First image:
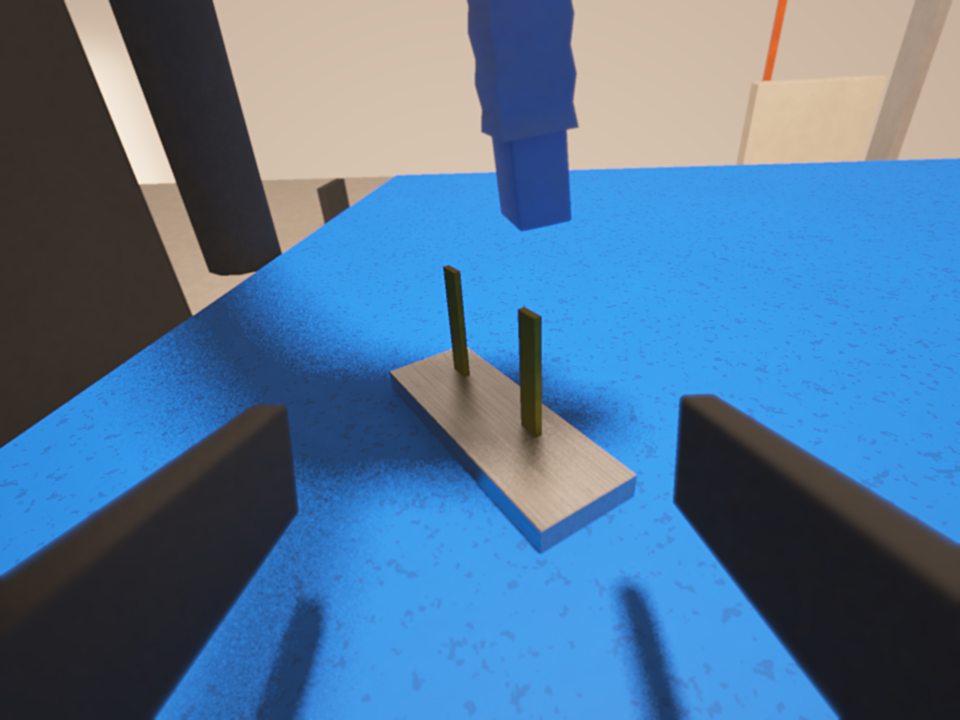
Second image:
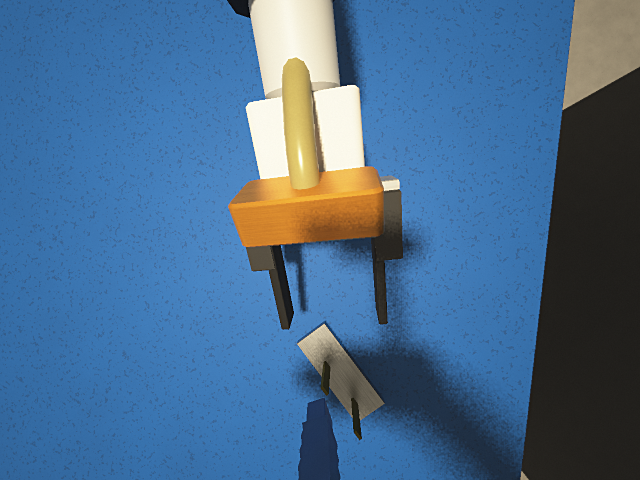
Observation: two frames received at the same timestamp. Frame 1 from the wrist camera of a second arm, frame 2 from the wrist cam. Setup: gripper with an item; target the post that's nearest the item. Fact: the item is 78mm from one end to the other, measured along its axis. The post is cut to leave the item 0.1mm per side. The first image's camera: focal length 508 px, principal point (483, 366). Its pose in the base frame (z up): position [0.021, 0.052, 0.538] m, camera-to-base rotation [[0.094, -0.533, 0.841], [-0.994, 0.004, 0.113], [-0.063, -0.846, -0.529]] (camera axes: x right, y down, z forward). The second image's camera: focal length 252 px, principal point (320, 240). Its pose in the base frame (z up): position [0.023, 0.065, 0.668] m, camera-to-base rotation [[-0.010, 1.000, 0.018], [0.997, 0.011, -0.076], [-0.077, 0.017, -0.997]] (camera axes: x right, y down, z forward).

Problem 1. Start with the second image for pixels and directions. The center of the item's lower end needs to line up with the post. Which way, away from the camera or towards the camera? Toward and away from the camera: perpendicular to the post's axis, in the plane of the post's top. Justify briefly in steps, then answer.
The second image: leading end at (319, 412), post at (324, 391)
The first image: leading end at (534, 217), post at (529, 312)
Let g be the gap along the axis, d the offset away from the second image's camera, and s the offset to the right in the second image
s ≈ -1.8 mm
In the second image it looks 12.3 mm out along the axis: 0.53 g + 0.85 d + 0.01 s = 12.3
In the first image it looks 22.0 mm out along the axis: 0.9 g + 0.44 d + 0.05 s = 22.0
Solving: g = 25.1 mm, d = -1.2 mm
=> Away
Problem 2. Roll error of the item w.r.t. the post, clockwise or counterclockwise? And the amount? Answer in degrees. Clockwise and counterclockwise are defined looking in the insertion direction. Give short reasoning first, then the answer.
Across its leading end, its midline runs from (311, 415) to (328, 409)
Matched to the post, that would run from (312, 417) to (327, 406)
So it's rolled about 19° clockwise
=> 19° clockwise
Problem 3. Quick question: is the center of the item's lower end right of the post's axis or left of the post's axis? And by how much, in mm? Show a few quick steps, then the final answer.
Leading end at (319, 412), post at (324, 391)
Gap along the axis ≈ 25.2 mm
Pushed straight on, it lands at (322, 389)
Its miss has a component of 2.3 px left
Scale that way ≈ 1.32 px/mm
Offset = 2.3 / 1.32 = 1.7 mm
=> 1.7 mm left
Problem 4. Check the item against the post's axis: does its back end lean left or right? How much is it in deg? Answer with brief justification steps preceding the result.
Leading end at (319, 412)
30 mm back along its center line: (319, 450)
If it were straight, that would be at (315, 451)
The difference has a component of 4.3 px right
At about 1.86 px/mm, that's 4.3 / 1.86 = 2.3 mm
Its back end leans asin(2.3 / 30) = 4° that way, so its leading end points left
=> 4° right
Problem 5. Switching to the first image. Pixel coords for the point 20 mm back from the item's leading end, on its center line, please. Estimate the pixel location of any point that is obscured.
(526, 123)
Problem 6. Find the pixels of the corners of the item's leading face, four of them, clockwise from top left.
(500, 213), (546, 203), (573, 221), (520, 232)
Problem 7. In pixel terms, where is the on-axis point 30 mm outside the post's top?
(527, 194)
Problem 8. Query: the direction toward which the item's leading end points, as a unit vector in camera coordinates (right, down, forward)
[0.14, 0.84, 0.53]
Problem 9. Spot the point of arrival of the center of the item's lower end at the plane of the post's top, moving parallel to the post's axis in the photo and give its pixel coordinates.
(535, 314)
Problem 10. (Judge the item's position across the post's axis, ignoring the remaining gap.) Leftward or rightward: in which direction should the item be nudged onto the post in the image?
Leftward
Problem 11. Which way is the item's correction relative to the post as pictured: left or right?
Left
